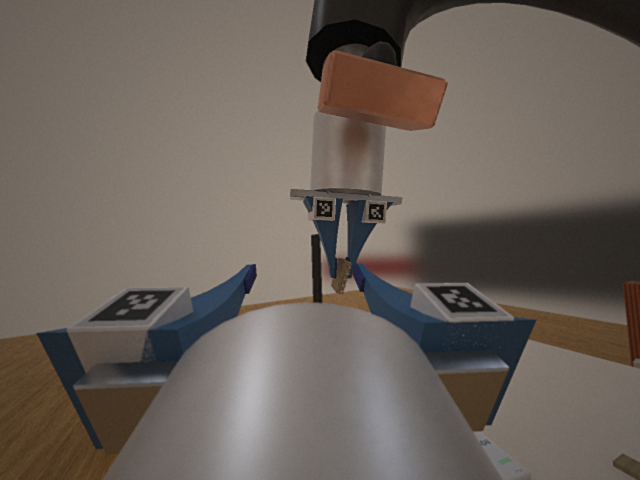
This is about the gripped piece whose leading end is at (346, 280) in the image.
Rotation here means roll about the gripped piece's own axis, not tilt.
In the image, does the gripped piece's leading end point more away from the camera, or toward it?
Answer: toward
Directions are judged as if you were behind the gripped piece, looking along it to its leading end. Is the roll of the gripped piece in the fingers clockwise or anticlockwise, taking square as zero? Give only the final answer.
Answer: anticlockwise
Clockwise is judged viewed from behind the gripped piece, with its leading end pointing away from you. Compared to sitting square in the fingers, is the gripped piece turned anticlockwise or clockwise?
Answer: anticlockwise
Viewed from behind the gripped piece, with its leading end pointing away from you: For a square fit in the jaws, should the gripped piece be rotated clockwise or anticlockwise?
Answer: clockwise
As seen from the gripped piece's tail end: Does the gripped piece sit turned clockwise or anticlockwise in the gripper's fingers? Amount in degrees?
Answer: 12.7° anticlockwise
